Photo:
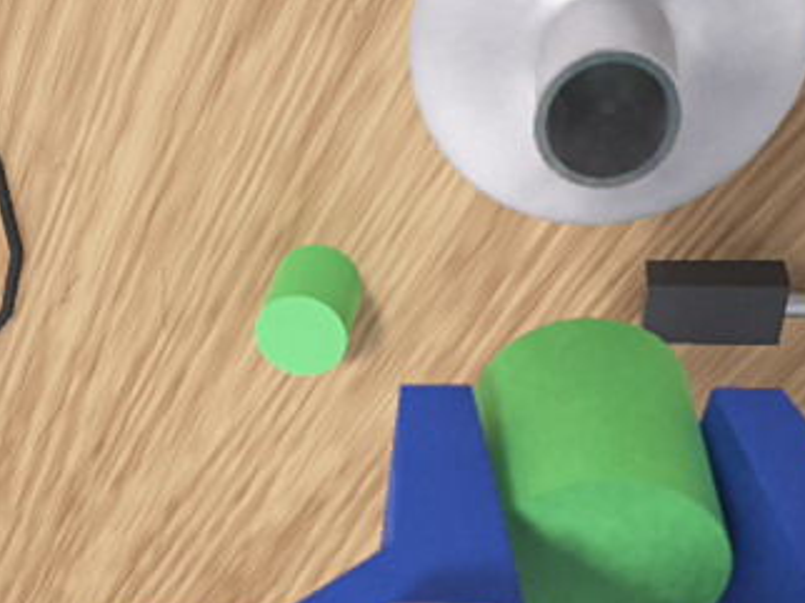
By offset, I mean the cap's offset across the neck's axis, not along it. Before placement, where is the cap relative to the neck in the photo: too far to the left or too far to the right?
It's too far to the left.
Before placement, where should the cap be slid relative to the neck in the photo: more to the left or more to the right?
It should be slid more to the right.
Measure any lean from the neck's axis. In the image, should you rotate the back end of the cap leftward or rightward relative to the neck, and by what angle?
Leftward, 5°
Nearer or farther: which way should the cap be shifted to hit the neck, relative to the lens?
Nearer
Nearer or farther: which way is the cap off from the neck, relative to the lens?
Farther
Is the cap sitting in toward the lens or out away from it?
out
